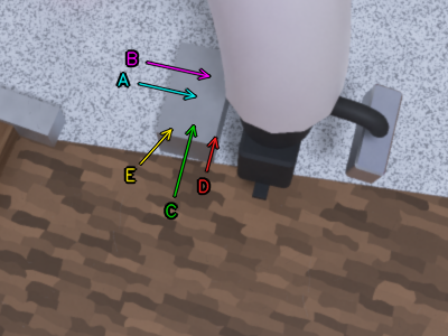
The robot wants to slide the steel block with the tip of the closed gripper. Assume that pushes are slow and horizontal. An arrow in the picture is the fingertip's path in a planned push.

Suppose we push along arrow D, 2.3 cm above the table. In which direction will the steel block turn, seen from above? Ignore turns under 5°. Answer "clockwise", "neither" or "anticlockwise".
anticlockwise

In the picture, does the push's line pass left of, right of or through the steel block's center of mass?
Right of it

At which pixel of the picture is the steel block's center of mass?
(197, 103)

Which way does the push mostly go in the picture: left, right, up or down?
up

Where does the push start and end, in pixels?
From (206, 171) to (215, 138)
